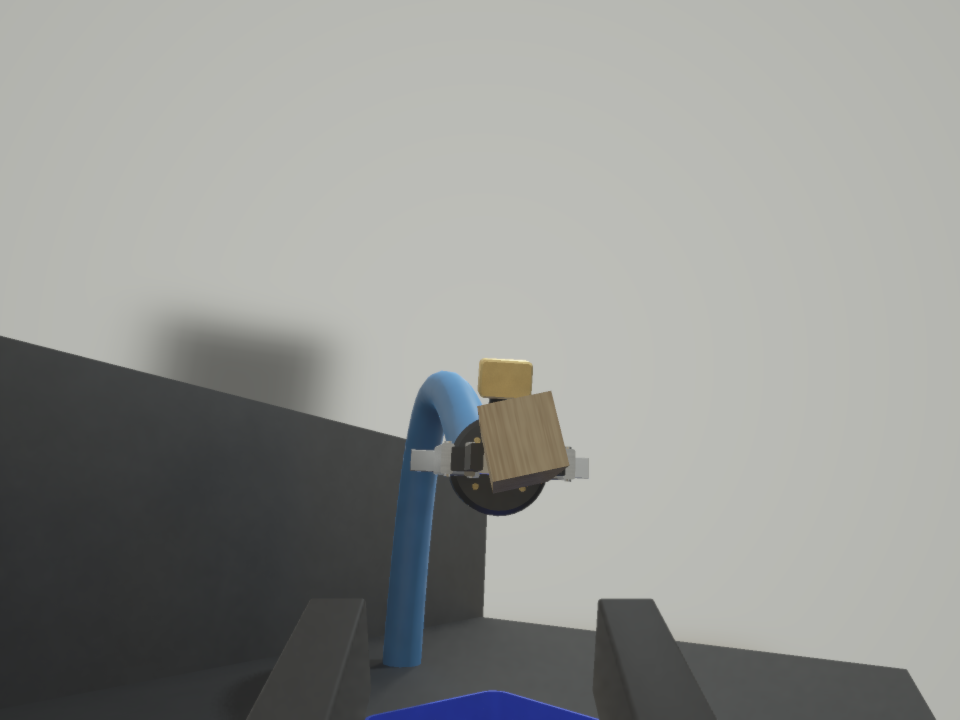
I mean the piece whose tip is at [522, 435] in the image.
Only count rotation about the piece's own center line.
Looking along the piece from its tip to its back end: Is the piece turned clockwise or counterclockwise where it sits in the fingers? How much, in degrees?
14° counterclockwise
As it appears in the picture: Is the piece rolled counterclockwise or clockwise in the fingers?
counterclockwise
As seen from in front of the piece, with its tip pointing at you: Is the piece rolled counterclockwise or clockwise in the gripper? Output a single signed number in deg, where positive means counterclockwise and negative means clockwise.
14
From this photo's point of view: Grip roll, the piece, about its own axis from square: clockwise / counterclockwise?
counterclockwise
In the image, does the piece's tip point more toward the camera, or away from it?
toward
